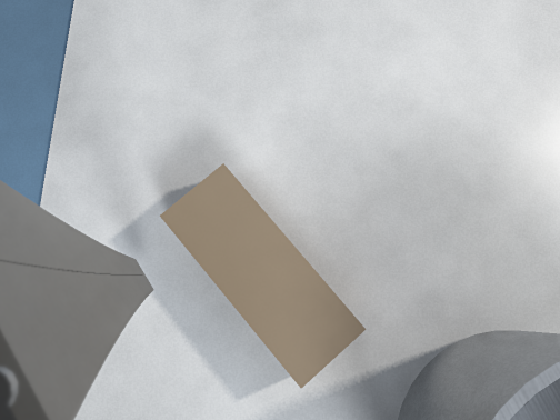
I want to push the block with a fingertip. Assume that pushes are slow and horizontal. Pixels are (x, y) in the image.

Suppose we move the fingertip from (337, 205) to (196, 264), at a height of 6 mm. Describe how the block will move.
It slides, and turns counterclockwise by about 35° (seen from above).
